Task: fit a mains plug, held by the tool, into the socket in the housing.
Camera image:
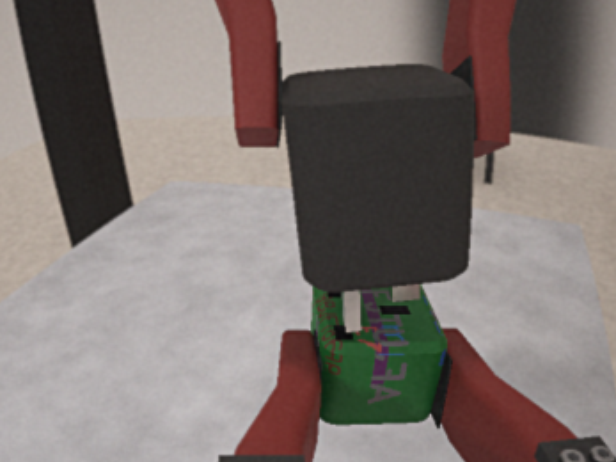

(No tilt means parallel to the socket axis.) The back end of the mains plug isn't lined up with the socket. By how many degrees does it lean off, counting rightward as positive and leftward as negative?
-6°
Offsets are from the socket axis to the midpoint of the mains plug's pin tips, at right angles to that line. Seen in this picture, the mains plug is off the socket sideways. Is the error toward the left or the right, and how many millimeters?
Toward the right, 2 mm
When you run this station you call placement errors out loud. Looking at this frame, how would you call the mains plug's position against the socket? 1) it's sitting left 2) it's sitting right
2
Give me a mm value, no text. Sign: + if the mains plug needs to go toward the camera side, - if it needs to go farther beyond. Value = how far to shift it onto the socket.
-2
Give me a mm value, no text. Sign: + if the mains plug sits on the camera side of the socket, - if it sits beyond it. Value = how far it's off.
2
